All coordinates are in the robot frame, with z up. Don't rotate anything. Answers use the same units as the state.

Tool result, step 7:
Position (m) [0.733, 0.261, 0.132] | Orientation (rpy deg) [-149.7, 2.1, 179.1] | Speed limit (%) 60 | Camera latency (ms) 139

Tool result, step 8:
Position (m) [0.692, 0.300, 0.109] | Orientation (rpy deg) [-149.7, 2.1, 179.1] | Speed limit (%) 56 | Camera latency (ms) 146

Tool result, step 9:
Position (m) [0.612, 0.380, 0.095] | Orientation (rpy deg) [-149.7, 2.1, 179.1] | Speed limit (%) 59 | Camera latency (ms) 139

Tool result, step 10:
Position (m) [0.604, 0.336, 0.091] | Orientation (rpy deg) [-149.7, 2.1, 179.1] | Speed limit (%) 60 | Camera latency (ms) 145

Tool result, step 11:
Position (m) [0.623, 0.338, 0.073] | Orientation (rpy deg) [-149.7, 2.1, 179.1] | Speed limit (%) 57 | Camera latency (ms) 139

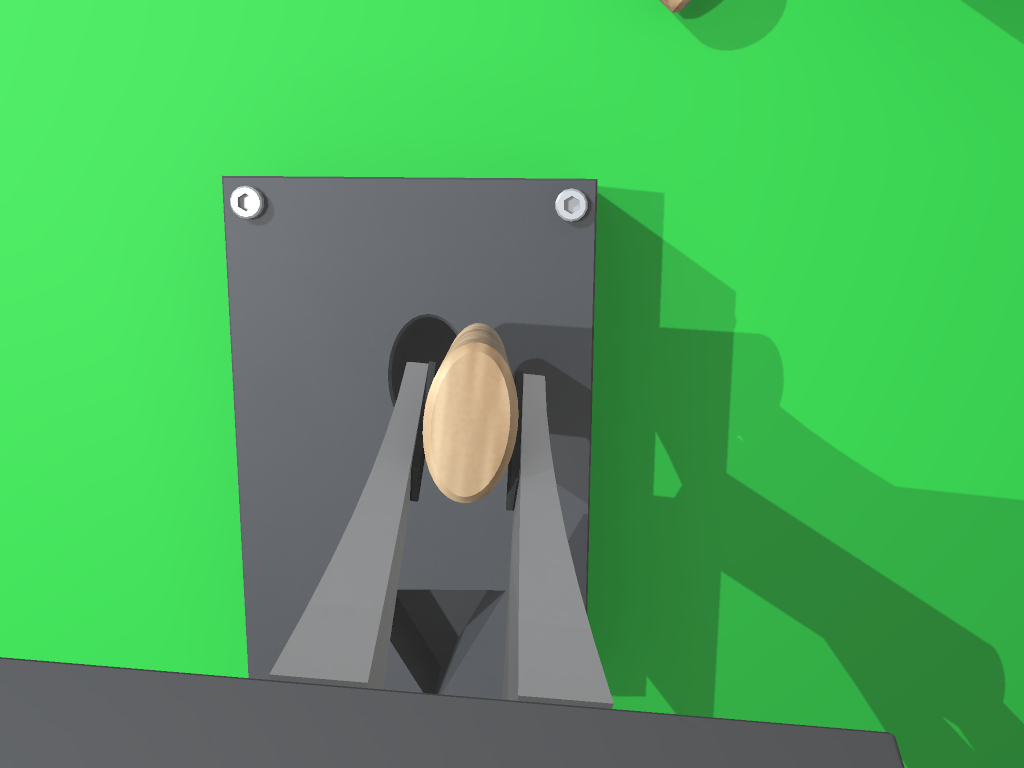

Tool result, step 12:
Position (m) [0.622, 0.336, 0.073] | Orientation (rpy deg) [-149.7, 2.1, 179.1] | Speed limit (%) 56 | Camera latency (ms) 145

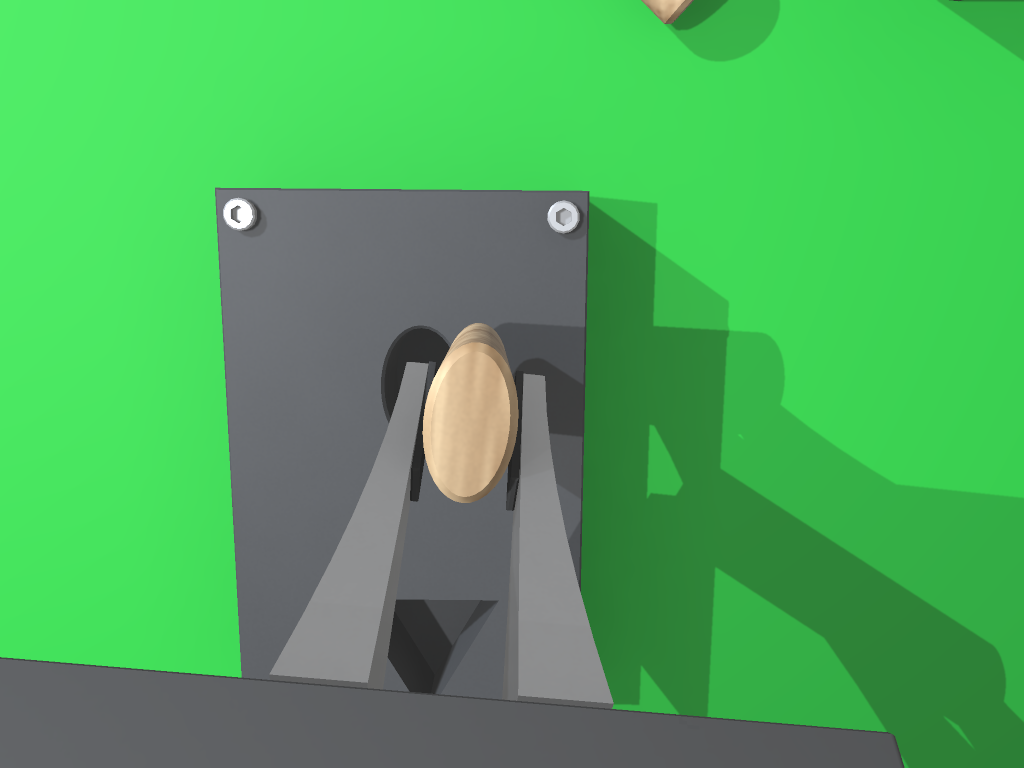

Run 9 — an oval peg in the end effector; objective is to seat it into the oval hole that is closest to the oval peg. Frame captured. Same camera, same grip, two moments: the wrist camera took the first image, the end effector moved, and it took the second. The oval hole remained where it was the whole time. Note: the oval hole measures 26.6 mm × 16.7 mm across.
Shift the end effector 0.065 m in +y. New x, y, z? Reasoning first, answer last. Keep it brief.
Now at [0.622, 0.336, 0.073]
Move by [0.000, 0.065, 0.000]
x: 0.622 + 0.000 = 0.622
y: 0.336 + 0.065 = 0.401
z: 0.073 + 0.000 = 0.073
=> [0.622, 0.401, 0.073]
